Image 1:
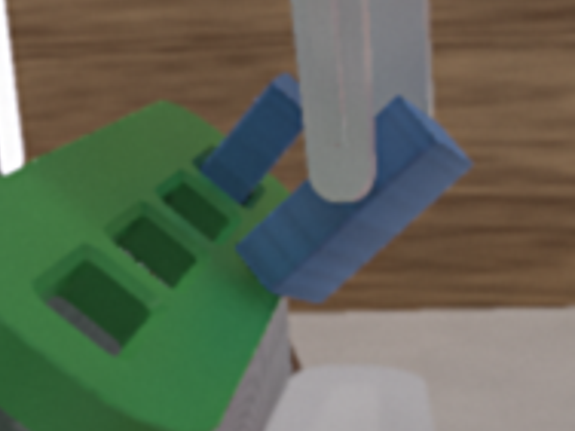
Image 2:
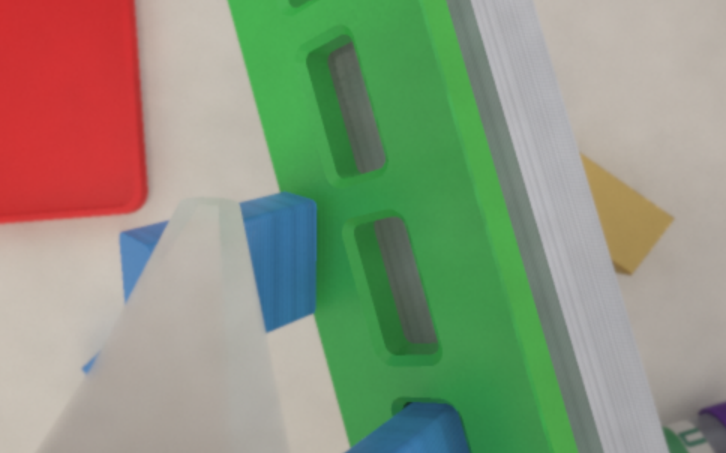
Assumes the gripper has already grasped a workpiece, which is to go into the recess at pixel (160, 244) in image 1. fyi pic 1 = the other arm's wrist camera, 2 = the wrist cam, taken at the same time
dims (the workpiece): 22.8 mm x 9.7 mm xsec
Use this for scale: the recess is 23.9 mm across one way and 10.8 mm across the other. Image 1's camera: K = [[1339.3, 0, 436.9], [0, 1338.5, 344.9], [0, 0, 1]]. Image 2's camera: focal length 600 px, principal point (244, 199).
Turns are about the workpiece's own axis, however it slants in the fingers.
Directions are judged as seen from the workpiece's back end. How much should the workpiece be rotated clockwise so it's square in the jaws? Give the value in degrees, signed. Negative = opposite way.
-1
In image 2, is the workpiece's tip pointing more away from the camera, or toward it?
Away
